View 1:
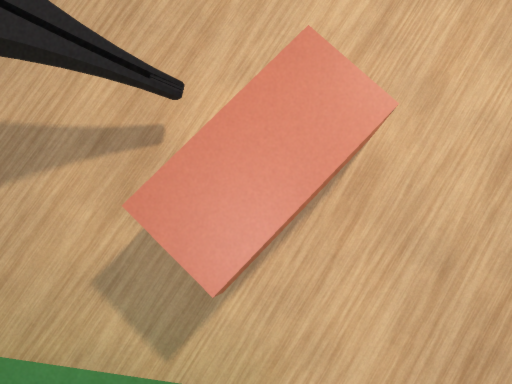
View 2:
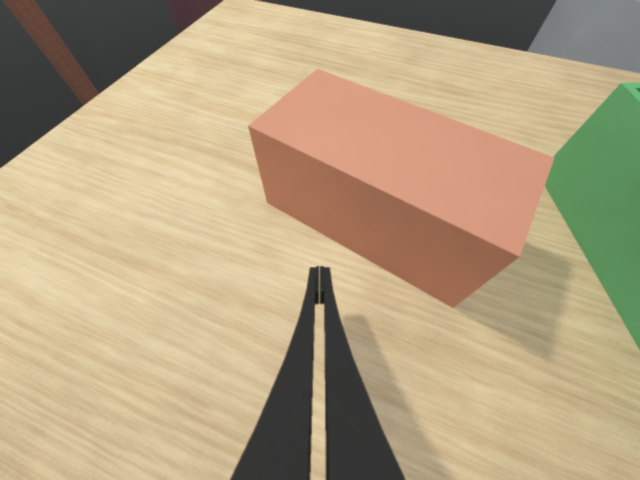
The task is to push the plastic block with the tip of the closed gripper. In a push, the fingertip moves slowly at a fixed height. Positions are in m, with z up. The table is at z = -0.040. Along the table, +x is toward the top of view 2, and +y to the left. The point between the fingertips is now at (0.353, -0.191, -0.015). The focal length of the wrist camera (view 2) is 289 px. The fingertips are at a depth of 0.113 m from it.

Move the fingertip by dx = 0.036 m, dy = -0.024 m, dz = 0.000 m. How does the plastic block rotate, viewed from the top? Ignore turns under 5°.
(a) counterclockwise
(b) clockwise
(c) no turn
c

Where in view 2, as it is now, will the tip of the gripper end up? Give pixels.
(372, 200)

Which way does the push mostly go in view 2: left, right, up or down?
up
